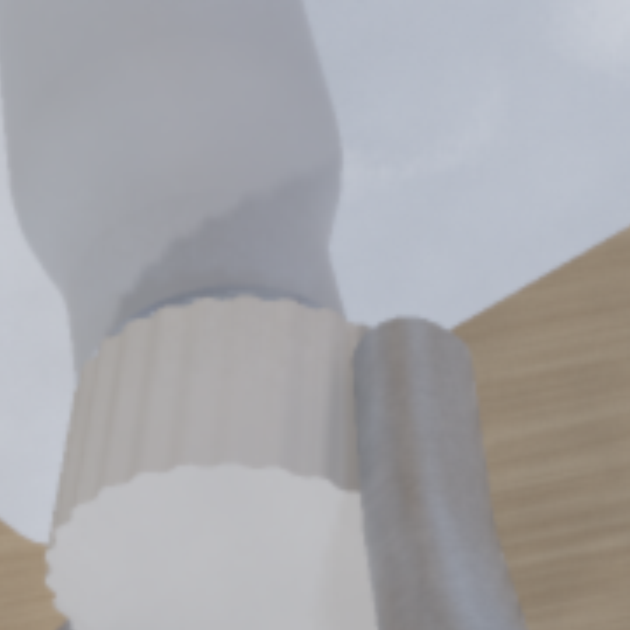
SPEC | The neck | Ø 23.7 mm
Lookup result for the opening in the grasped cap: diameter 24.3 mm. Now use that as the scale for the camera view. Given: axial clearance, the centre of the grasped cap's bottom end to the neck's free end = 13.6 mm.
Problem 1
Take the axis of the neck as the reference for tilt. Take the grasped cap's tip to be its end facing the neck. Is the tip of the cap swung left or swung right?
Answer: It's swung right.
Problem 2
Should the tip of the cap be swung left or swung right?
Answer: It should be swung left.
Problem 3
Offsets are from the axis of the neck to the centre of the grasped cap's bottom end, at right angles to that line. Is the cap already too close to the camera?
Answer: Yes
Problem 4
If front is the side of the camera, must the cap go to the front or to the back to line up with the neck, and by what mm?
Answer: To the back, 11.5 mm.
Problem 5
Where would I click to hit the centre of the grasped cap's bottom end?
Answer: (257, 420)
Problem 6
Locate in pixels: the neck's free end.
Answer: (219, 388)
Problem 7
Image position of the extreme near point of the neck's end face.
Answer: (200, 297)
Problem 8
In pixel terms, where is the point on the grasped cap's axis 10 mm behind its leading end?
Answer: (247, 533)
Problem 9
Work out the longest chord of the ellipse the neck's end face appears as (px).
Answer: 270
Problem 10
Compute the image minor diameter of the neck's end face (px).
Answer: 179
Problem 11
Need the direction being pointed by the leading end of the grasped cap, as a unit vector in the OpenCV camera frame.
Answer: [0.07, -0.61, 0.79]
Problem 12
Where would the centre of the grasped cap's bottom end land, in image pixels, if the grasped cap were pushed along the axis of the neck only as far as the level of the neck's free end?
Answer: (230, 289)
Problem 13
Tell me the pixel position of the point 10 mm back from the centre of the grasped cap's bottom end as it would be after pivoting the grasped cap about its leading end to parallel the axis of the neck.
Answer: (279, 528)
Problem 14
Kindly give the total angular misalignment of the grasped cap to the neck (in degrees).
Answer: 14
